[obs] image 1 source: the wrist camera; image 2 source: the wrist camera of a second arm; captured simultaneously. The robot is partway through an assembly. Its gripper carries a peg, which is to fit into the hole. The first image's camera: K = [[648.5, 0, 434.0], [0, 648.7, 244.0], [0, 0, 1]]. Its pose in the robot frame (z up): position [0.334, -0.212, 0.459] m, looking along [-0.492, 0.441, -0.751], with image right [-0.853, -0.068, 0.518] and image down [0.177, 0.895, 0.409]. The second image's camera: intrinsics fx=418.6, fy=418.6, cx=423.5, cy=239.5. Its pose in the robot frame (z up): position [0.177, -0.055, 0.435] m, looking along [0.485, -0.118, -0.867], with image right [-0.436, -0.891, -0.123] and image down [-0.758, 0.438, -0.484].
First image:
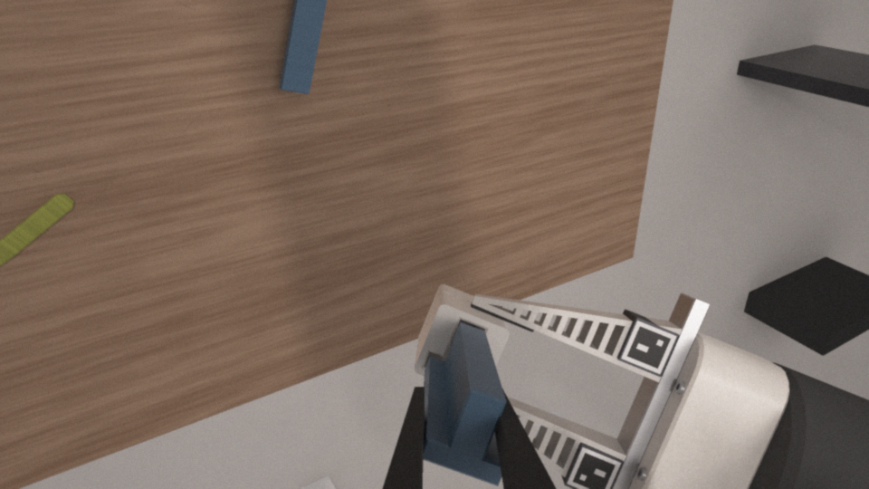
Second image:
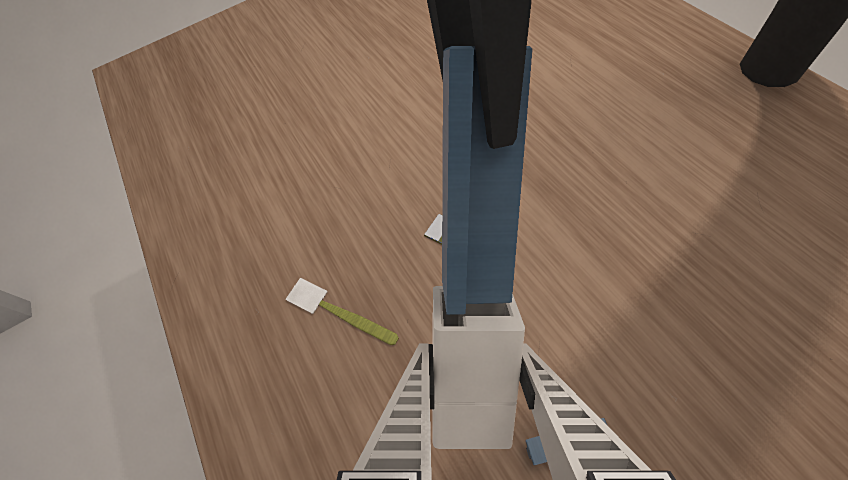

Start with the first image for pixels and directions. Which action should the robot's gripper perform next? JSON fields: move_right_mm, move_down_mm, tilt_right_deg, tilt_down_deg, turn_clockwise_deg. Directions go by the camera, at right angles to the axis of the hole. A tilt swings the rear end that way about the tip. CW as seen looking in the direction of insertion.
{"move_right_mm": 0.0, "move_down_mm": 0.2, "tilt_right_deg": 0, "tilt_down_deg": -1, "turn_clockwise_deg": 2}
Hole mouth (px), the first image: x=461, y=351
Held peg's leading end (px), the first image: x=462, y=353
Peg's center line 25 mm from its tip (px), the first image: x=465, y=375
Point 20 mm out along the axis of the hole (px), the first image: x=464, y=367
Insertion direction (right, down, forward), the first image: [0.01, -0.09, 1.00]
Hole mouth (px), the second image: x=475, y=306
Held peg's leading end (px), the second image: x=476, y=297
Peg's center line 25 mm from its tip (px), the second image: x=479, y=223
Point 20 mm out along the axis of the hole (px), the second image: x=478, y=249
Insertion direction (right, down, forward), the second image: [0.00, 0.92, 0.39]
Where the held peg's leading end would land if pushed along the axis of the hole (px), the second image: x=475, y=306
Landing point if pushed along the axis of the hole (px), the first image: x=461, y=350

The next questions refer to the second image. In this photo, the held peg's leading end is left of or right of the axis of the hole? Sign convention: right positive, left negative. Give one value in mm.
0.2
